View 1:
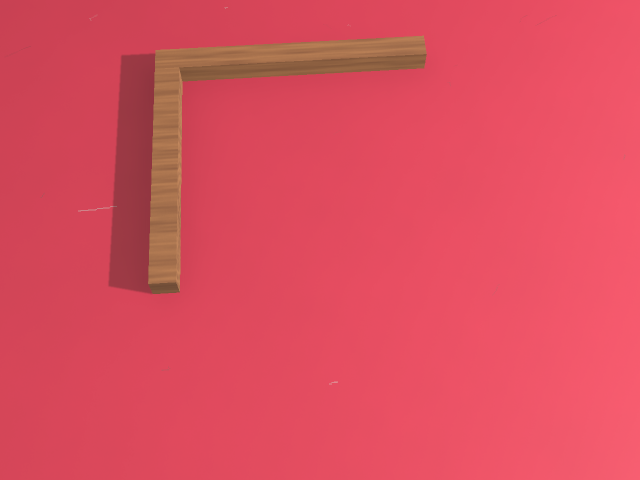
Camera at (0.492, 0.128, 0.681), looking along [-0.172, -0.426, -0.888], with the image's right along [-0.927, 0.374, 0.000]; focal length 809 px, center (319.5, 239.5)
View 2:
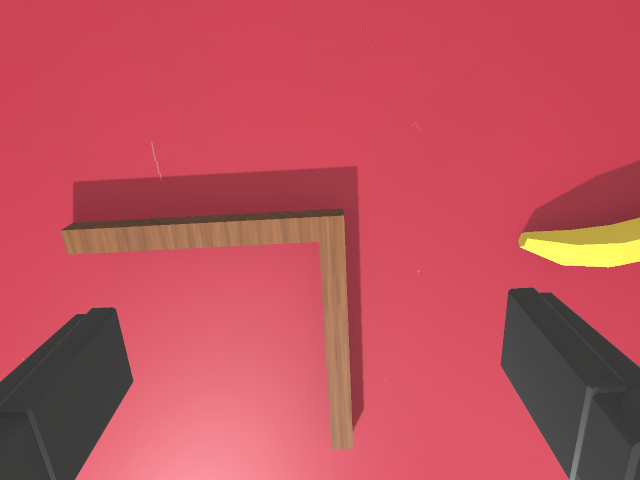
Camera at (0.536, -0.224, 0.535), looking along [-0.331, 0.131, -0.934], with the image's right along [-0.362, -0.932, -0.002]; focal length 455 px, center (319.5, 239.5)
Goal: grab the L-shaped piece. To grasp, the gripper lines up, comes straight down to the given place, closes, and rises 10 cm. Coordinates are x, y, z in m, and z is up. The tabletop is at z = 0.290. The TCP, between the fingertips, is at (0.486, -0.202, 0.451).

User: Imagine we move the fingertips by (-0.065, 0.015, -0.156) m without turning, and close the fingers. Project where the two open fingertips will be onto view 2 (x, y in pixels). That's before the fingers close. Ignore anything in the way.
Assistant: (265, 288) and (403, 282)

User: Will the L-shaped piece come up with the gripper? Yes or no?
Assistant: Yes

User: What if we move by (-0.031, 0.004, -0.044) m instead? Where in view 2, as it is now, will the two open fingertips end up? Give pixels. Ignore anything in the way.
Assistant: (214, 346) and (461, 335)

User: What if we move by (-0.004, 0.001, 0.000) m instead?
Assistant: (130, 362) and (502, 345)

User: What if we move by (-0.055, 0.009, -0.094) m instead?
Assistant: (253, 329) and (433, 321)

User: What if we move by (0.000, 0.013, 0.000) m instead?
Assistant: (72, 364) and (442, 347)

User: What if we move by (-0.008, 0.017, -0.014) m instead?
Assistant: (105, 359) and (422, 345)

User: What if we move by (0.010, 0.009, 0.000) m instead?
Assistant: (64, 319) and (449, 302)

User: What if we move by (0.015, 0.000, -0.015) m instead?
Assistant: (120, 259) and (464, 242)

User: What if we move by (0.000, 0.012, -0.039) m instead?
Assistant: (142, 283) and (414, 270)
